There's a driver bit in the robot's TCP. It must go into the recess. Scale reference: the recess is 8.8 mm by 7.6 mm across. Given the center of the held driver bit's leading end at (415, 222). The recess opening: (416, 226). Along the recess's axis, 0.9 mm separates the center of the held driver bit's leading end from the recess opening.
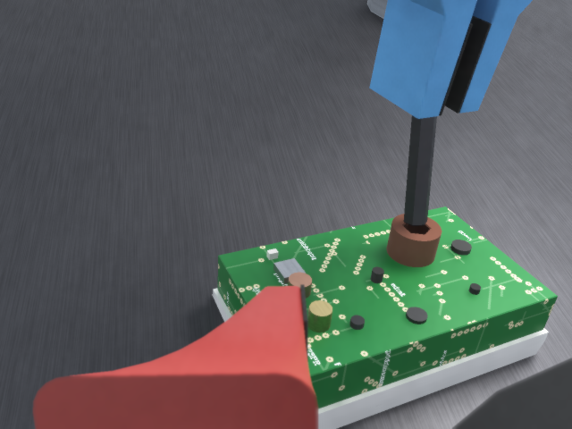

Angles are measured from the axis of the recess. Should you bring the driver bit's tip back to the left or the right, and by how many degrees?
The left, 8°
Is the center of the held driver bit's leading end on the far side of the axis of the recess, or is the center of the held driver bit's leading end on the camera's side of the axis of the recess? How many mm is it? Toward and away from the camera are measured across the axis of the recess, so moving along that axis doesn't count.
far side, 0.8 mm
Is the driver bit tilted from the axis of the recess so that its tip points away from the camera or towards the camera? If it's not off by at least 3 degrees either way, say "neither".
towards
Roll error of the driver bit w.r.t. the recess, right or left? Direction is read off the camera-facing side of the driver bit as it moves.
right
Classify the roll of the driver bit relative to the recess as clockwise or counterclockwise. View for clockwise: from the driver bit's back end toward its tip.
counterclockwise
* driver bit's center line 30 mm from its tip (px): (423, 132)
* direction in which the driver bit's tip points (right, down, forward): [0.00, 0.94, 0.34]
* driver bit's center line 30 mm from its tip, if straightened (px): (434, 139)
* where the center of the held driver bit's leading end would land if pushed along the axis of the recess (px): (414, 225)
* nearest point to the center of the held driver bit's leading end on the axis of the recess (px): (417, 224)
